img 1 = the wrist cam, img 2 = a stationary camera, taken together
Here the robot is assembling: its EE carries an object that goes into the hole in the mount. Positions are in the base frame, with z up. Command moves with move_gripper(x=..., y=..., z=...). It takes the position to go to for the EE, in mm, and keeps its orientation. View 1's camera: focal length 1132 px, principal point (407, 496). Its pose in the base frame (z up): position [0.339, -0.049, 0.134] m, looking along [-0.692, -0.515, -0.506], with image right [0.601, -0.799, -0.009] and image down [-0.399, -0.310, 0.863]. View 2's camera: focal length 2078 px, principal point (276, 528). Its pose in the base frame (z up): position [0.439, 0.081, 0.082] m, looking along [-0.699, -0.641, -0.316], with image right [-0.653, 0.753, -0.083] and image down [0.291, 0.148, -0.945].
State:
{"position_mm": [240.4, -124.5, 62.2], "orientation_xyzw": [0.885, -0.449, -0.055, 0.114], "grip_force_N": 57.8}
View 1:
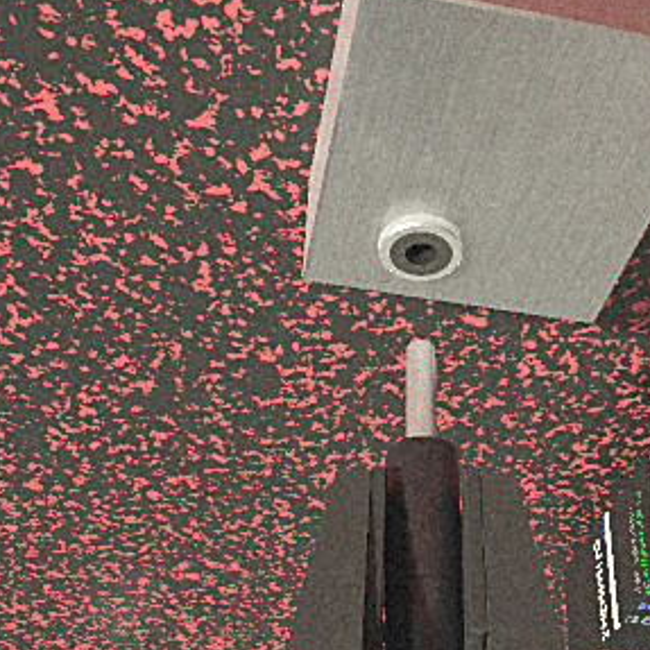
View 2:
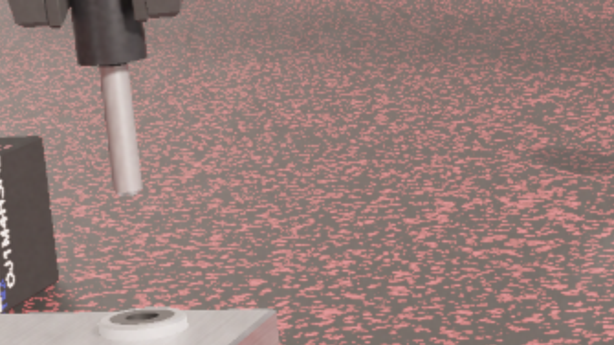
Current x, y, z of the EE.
[240.4, -124.5, 62.2]

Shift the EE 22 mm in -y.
move_gripper(x=240.4, y=-146.5, z=62.2)

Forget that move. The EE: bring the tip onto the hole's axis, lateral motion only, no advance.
move_gripper(x=239.9, y=-124.9, z=62.2)
